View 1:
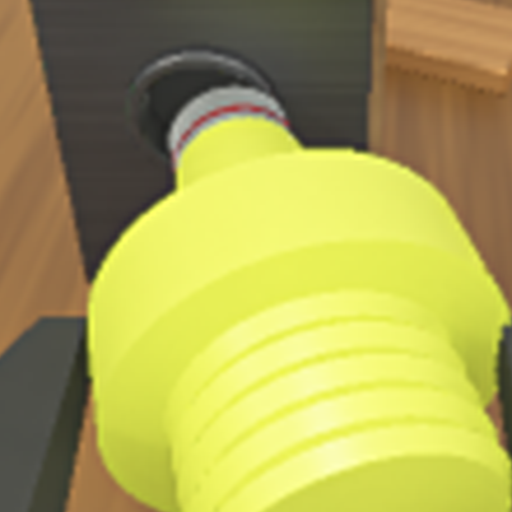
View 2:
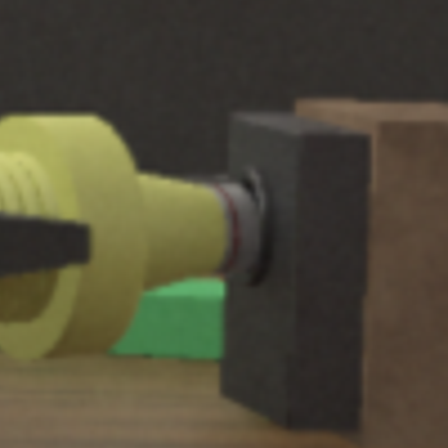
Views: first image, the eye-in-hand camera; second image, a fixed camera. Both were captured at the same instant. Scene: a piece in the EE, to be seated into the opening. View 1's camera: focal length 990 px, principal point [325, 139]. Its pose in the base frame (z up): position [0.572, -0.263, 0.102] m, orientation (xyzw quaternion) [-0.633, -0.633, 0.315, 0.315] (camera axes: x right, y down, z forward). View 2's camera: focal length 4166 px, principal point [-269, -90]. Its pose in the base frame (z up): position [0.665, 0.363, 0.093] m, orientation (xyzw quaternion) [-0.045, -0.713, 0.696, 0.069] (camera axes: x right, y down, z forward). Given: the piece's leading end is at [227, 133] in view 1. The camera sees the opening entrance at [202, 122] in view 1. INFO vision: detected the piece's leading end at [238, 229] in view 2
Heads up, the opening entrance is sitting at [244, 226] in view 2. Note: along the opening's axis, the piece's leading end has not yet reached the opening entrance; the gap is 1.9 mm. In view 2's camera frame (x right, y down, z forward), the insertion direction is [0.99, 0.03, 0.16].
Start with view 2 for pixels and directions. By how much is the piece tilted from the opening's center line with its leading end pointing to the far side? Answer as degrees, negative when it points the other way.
15

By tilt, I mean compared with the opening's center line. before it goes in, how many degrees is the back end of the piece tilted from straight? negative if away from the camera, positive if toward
+15°

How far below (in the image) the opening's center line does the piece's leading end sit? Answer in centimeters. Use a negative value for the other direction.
0.06

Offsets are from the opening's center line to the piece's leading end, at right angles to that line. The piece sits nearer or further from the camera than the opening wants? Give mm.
Nearer, 3.1 mm.
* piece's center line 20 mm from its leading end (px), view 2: [129, 233]
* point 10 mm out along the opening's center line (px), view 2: [183, 225]
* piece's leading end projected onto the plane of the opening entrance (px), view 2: [250, 230]
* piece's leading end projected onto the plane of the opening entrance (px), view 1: [229, 123]
